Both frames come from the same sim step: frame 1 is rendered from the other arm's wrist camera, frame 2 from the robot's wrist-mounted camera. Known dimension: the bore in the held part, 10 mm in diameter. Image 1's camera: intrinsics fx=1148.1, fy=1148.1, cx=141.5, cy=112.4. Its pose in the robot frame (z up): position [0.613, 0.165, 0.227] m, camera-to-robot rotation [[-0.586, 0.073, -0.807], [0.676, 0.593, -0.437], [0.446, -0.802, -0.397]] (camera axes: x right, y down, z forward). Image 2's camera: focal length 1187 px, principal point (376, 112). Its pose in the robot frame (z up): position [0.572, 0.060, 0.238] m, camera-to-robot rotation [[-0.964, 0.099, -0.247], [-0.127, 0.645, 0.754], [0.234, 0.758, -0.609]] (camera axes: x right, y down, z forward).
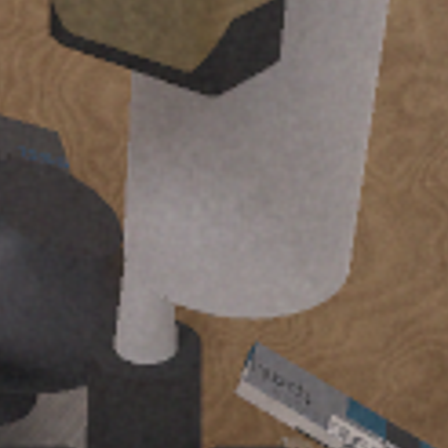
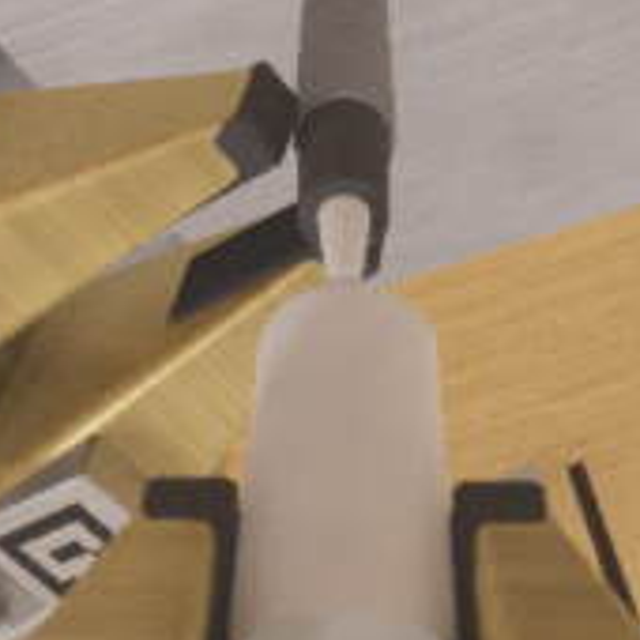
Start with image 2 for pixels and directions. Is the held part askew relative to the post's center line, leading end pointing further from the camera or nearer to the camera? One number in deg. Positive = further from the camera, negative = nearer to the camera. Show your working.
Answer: If it were straight, the held part would be seen about 40° from end-on
It's seen about 42° from end-on
Its tail end leans 42 - 40 = 2° further from the camera, so its leading end points nearer to the camera
Answer: -2
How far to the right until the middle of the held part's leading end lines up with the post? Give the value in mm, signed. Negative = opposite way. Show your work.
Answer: Leading end at (348, 350), post at (343, 280)
Gap along the axis ≈ 0.5 mm
Pushed straight on, it lands at (348, 346)
Its miss has a component of 4.5 px to the right
Scale that way ≈ 12.8 px/mm
Offset = 4.5 / 12.8 = 0.4 mm
Answer: -0.4
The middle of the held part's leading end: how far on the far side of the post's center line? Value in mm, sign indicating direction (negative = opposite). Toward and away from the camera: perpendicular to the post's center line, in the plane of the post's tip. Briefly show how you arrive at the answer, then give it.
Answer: Image 2: leading end at (348, 350), post at (343, 280)
Image 1: leading end at (235, 255), post at (148, 232)
Let g be the gap along the axis, d the offset away from image 2's camera, and s the offset to the right in image 2
s ≈ 0.3 mm
In image 2 it looks 5.5 mm out along the axis: 0.59 g + 0.81 d = 5.5
In image 1 it looks -1.3 mm out along the axis: 0.87 g - 0.29 d + 0.4 s = -1.3
Solving: g = 0.5 mm, d = 6.4 mm
Answer: 6.4
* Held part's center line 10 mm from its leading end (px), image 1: (249, 109)
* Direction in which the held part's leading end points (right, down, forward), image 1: [-0.05, 0.90, 0.43]
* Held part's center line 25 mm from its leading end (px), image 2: (343, 631)
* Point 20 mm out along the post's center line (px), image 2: (342, 473)
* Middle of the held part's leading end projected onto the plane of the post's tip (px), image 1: (235, 261)
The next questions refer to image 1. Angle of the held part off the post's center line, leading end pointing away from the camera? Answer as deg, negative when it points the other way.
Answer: 2
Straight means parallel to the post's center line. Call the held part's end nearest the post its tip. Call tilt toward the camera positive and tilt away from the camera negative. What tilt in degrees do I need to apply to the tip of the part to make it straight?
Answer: +2°
